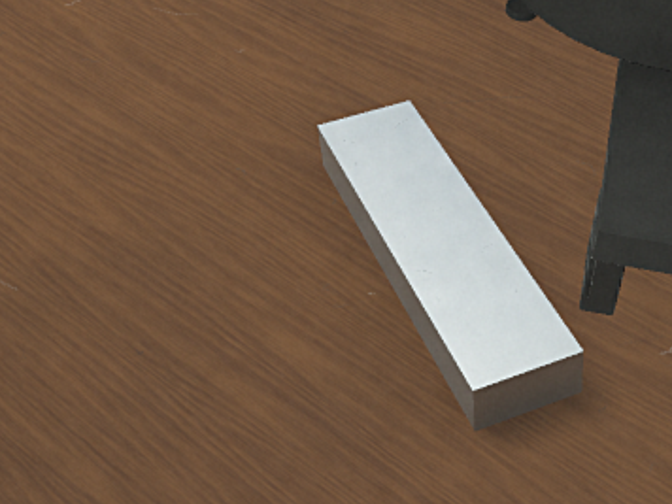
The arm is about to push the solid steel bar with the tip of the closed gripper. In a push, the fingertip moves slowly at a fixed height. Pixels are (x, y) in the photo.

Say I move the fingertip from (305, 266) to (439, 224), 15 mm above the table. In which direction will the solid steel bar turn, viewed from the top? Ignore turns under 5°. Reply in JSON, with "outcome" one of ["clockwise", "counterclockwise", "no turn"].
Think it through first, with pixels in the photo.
In the photo, it goes mostly right.
The center of mass is at (438, 247). Projected to the push's height, it's at (437, 237).
The push's line passes above the center of mass.
Pushing right, above the center of mass, turns it clockwise.
Answer: {"outcome": "clockwise"}
